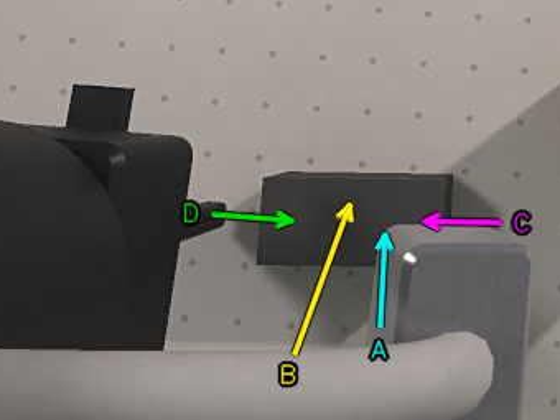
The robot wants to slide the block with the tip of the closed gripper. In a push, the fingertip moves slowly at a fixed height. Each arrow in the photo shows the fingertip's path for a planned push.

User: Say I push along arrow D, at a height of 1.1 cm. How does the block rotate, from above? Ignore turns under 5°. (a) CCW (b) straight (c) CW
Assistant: b
